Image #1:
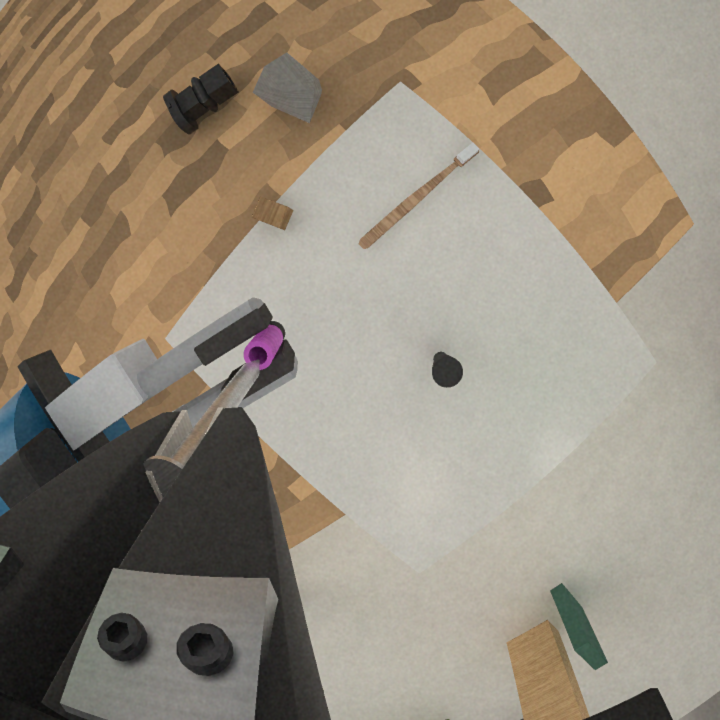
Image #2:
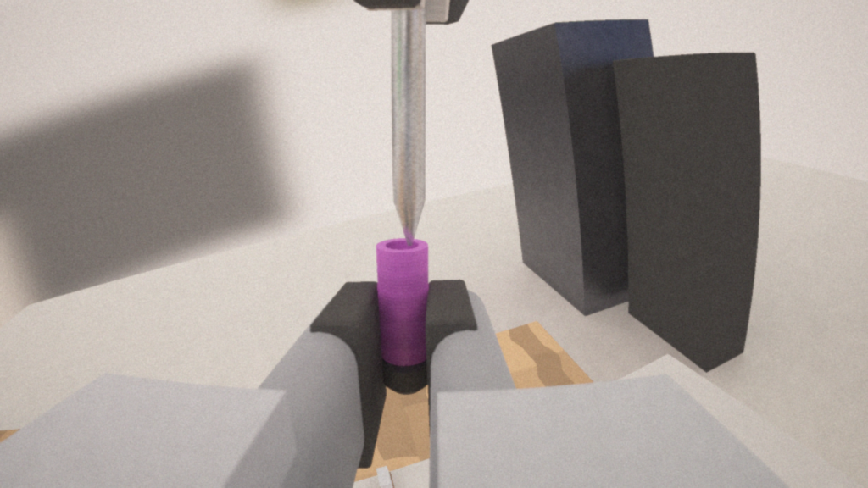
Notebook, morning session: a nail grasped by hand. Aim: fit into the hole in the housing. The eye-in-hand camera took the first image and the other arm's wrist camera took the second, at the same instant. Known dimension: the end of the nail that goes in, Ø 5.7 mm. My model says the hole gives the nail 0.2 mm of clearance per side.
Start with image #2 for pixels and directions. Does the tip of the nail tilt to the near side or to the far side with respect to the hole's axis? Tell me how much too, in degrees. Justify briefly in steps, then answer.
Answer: If it were straight, the nail would be seen about 74° from end-on
It's seen about 68° from end-on
Its rear end leans 74 - 68 = 6° to the near side, so its tip points to the far side
So: 6° to the far side
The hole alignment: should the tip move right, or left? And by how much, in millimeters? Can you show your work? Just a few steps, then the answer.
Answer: Tip at x=409, y=245, hole at x=402, y=244
Gap along the axis ≈ 0.2 mm
Pushed straight in, it lands at x=409, y=246
Its miss has a component of 7.9 px right
Scale that way ≈ 5.45 px/mm
Offset = 7.9 / 5.45 = 1.4 mm
So: 1.4 mm left
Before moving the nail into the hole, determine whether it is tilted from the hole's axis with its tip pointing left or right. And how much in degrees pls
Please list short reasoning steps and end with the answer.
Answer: Tip at x=409, y=245
30 mm back along its center line: x=408, y=76
If it were straight, that would be at x=407, y=77
The difference has a component of 0.2 px right
At about 5.92 px/mm, that's 0.2 / 5.92 = 0.0 mm
Its rear end leans asin(0.0 / 30) = 0° that way
So: 0°
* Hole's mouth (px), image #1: x=257, y=355
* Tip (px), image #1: x=258, y=360
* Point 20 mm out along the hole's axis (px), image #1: x=243, y=377
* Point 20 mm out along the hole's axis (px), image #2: x=399, y=135
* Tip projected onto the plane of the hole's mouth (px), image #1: x=258, y=360
